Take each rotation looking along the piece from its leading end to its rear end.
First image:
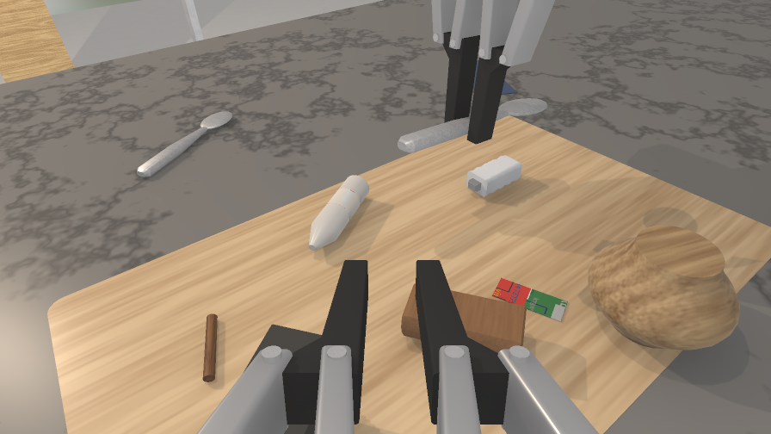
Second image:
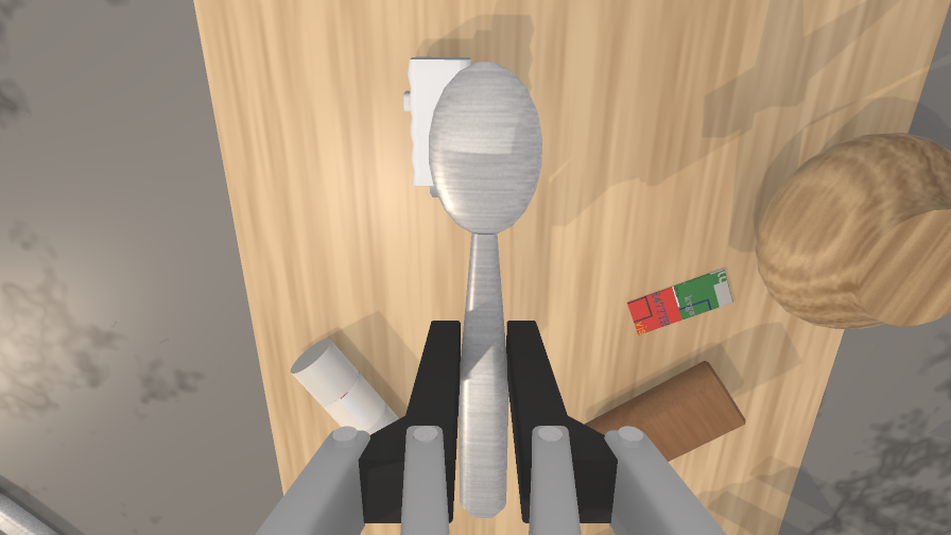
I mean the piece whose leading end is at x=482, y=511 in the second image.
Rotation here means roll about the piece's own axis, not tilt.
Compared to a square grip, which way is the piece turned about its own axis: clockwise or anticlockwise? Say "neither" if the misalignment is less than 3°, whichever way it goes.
anticlockwise
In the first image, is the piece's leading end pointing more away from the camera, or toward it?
toward
